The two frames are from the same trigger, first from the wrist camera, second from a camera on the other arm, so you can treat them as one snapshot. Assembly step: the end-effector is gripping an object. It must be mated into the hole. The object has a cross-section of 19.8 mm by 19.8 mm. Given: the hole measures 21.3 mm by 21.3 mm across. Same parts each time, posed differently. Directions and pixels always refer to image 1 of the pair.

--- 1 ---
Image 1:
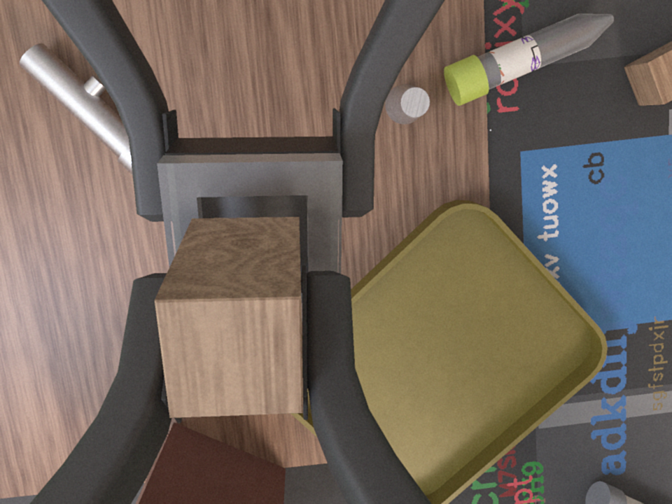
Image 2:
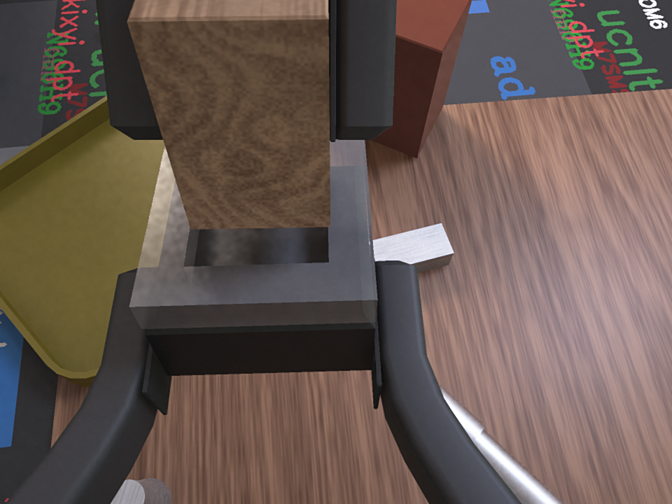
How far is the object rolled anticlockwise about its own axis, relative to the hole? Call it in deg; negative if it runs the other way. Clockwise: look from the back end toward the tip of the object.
-0.1
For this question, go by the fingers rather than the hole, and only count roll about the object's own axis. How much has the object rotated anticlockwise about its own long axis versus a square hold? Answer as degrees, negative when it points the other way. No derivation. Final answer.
-0.1
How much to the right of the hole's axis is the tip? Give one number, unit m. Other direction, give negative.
-0.0009
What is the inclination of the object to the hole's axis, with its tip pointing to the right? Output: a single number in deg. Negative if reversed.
0.9
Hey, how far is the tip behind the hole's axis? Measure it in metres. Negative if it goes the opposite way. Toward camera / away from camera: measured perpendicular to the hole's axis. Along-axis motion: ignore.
0.0019

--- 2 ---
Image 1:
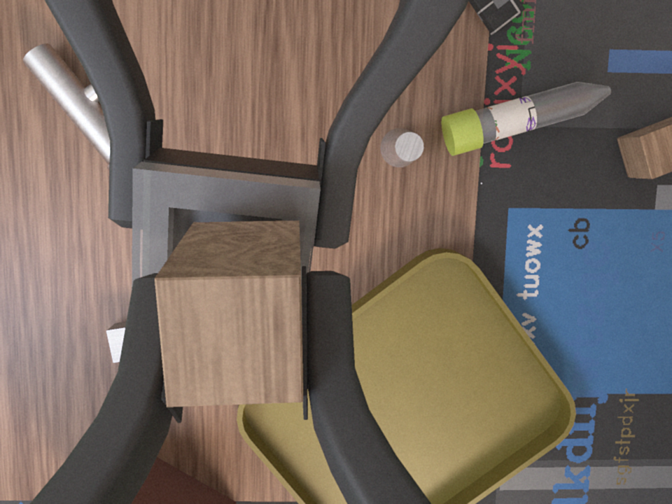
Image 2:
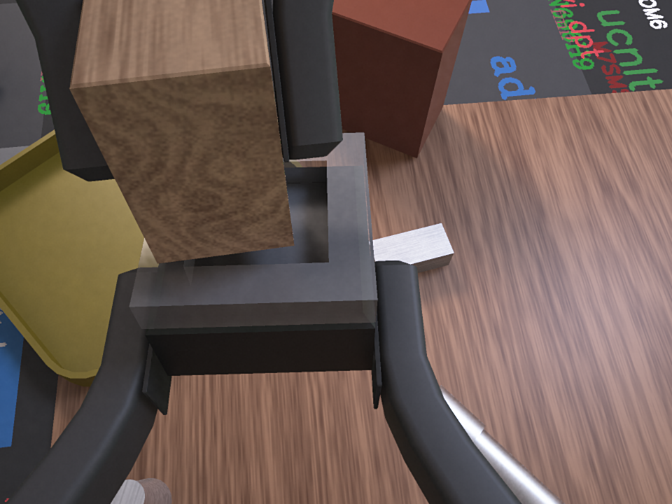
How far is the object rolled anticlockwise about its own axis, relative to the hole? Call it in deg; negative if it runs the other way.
7.0
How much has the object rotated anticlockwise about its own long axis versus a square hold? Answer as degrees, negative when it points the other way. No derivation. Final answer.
0.1
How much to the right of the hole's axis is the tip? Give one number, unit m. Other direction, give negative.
0.0052

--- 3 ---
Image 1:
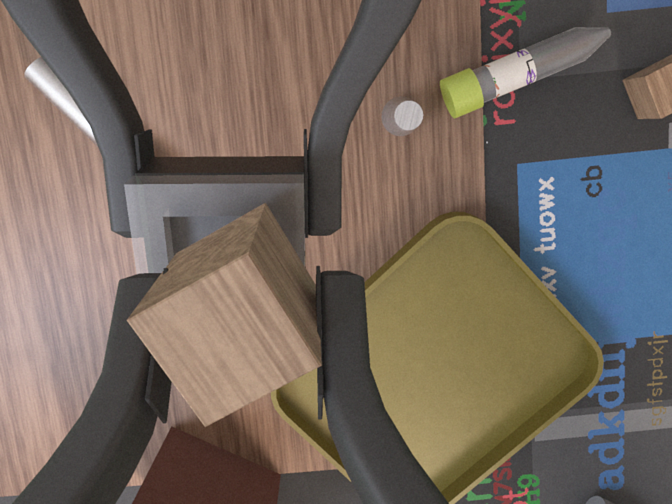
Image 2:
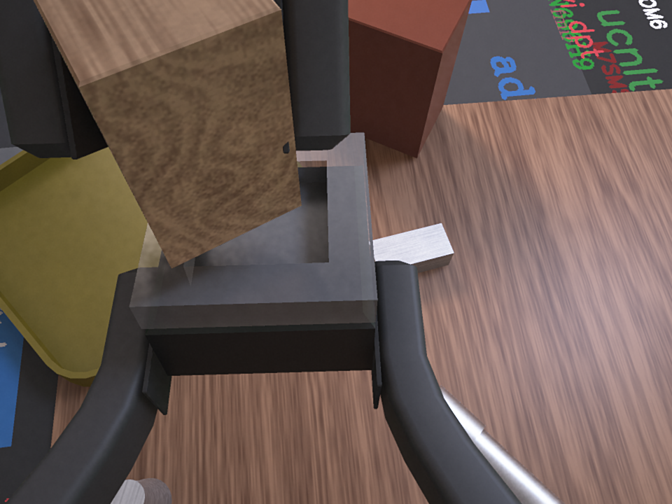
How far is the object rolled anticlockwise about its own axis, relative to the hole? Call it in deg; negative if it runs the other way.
29.3
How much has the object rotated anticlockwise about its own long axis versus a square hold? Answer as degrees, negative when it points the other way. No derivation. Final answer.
29.3
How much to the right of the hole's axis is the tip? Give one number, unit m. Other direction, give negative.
0.0056
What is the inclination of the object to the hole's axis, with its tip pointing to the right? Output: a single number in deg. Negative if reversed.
1.9
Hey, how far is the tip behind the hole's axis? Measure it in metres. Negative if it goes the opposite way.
-0.0038

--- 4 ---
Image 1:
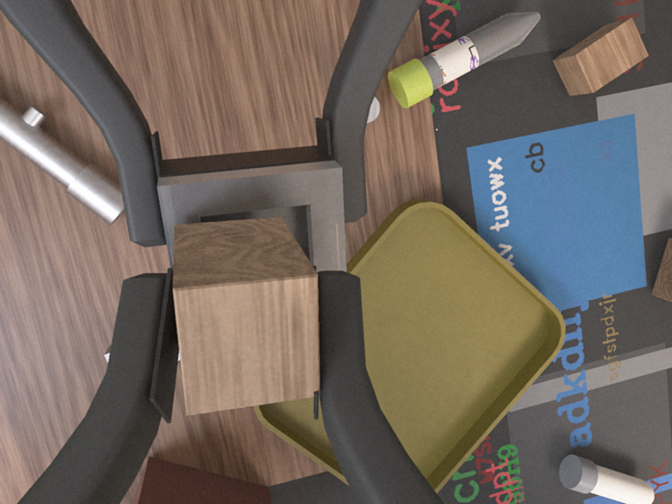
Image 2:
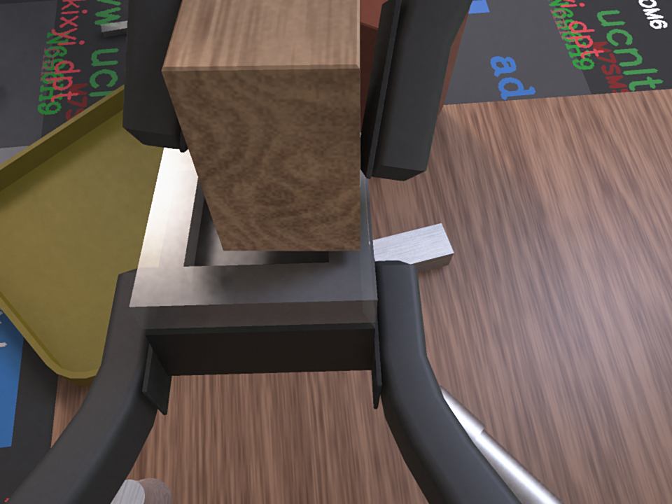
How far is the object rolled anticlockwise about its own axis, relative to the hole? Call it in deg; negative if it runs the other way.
-2.9
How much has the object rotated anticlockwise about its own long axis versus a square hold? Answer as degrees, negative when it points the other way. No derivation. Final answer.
0.7
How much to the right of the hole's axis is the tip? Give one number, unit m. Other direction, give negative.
-0.0058
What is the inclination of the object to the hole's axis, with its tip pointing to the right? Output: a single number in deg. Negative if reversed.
-1.6

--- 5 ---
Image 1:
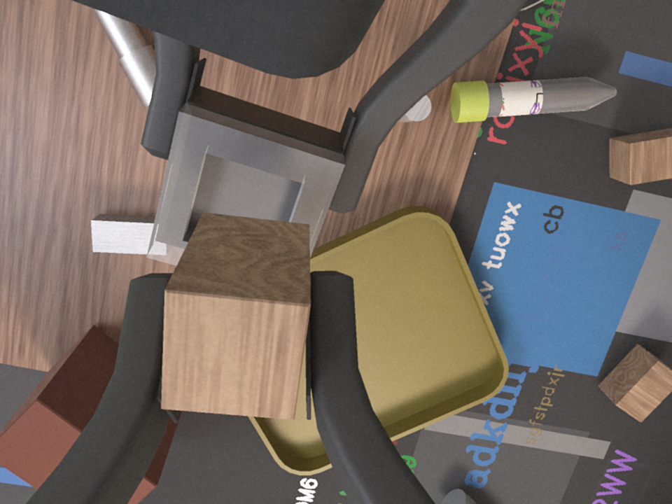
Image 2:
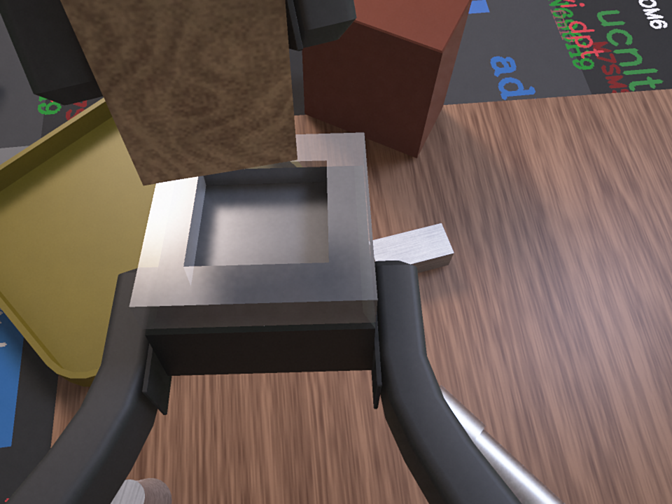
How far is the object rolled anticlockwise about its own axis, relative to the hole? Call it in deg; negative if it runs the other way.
11.1
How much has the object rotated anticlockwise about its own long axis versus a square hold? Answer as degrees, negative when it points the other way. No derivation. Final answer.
-7.6
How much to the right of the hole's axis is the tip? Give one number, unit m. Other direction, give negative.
0.0044
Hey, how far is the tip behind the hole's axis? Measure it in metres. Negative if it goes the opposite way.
0.0025

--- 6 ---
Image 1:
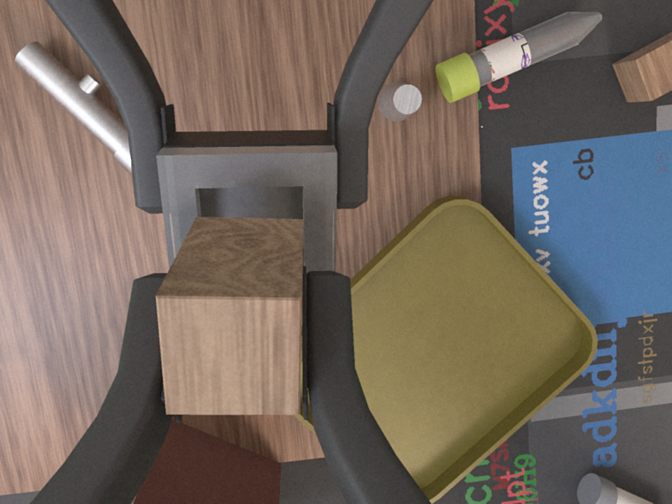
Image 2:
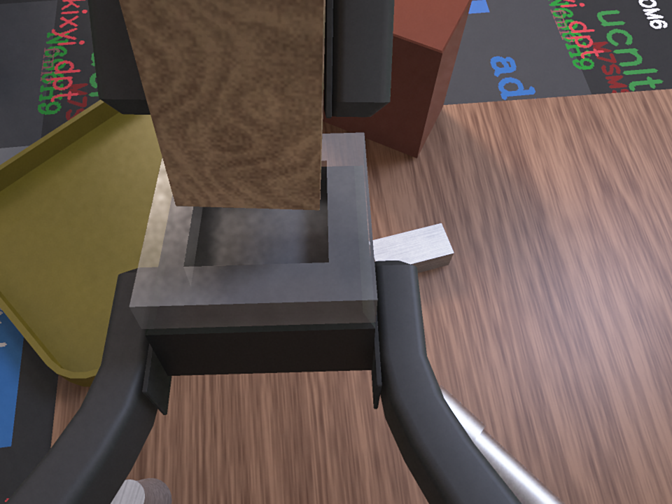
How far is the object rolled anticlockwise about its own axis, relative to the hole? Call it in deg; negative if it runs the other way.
-2.0
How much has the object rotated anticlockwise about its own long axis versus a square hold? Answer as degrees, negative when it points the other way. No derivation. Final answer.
-2.0
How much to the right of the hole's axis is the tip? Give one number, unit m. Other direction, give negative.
0.0003
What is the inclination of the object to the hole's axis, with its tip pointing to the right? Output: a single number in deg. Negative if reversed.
2.8
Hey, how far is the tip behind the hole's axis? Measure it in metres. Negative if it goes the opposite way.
0.0025
